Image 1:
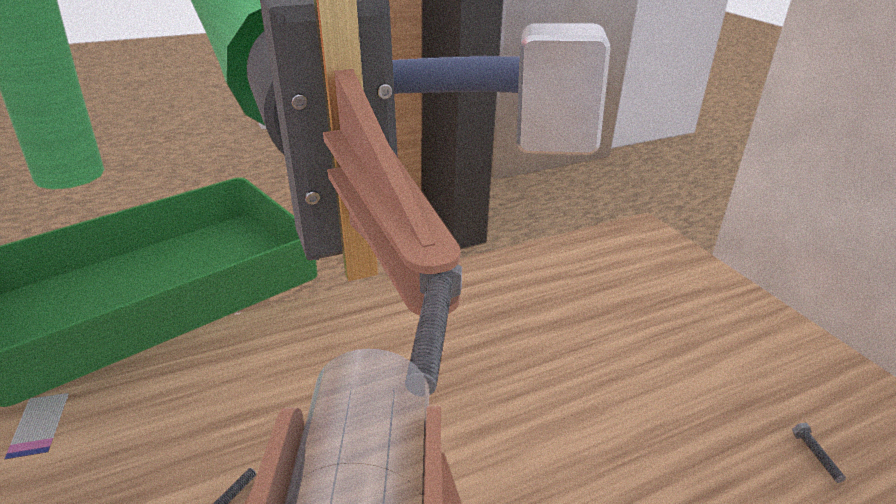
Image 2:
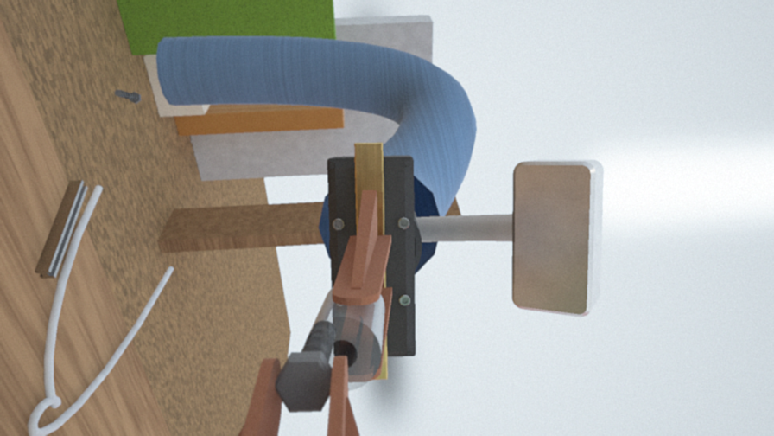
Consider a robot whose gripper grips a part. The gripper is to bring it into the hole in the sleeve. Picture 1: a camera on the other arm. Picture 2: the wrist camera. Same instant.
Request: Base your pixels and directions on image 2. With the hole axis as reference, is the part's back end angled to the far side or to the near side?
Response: near side
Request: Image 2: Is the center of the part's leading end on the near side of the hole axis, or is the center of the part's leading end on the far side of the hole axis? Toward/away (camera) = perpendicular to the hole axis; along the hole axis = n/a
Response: near side
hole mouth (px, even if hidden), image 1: (372, 393)
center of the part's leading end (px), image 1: (420, 385)
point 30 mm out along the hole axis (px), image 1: (385, 296)
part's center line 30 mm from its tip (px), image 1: (438, 290)
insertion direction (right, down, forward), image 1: [0.02, 0.49, -0.87]
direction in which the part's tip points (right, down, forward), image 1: [-0.10, 0.53, -0.84]
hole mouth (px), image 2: (342, 354)
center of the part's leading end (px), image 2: (324, 332)
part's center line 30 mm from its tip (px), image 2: (308, 373)
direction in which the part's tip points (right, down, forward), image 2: [-0.03, -0.03, 1.00]
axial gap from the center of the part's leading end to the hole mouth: 5.7 mm
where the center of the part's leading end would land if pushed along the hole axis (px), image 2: (327, 323)
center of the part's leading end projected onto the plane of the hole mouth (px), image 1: (419, 408)
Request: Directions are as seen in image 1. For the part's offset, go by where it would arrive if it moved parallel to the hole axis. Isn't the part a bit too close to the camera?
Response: No
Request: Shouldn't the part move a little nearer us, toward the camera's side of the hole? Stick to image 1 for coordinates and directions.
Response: Yes
